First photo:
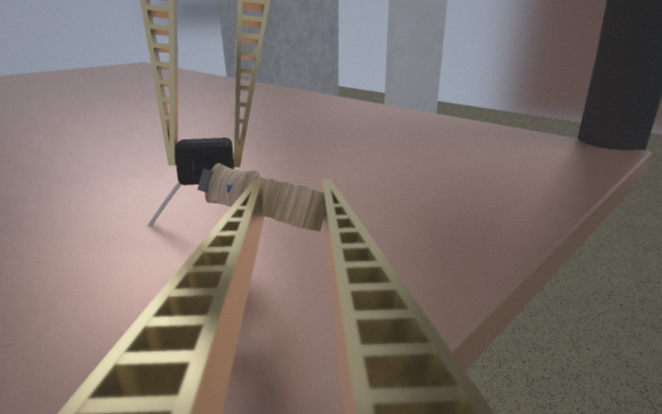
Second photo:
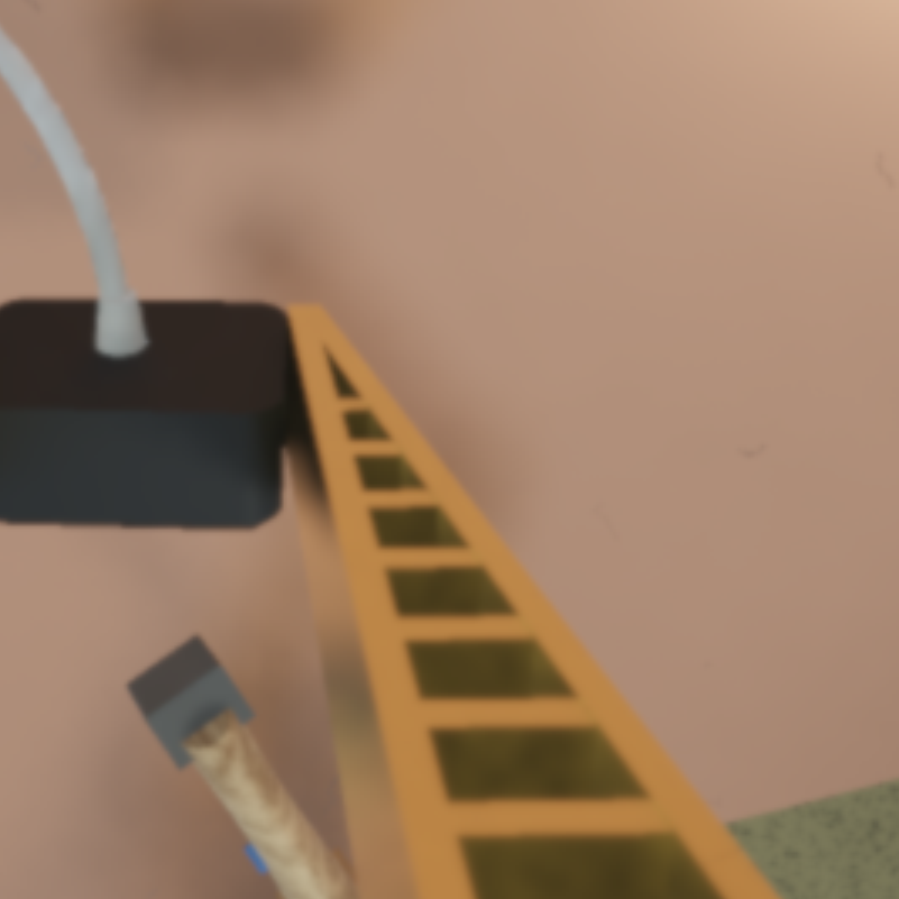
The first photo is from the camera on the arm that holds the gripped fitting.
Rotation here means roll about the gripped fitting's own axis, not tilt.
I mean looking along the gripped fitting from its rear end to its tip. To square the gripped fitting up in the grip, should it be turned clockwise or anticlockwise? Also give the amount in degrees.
22 degrees anticlockwise

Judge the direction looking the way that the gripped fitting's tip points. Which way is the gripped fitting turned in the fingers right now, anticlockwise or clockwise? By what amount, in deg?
22 degrees clockwise
